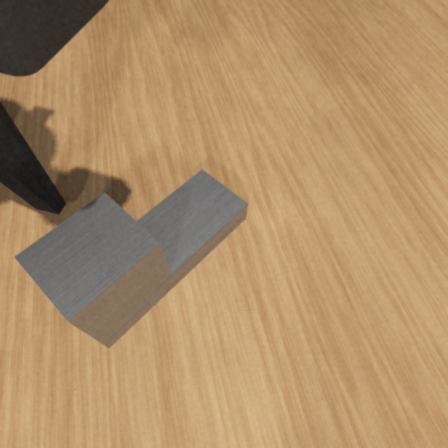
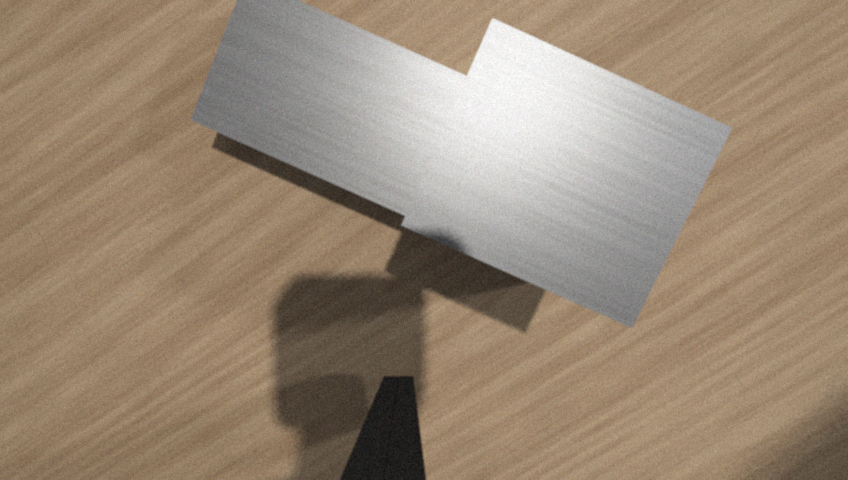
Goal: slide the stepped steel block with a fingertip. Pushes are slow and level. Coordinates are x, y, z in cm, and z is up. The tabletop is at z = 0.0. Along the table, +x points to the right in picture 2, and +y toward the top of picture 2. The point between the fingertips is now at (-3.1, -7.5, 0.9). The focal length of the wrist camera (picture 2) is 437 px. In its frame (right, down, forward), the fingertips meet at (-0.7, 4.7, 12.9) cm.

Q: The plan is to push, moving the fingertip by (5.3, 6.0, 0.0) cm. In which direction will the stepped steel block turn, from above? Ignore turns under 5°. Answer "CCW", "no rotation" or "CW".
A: CCW
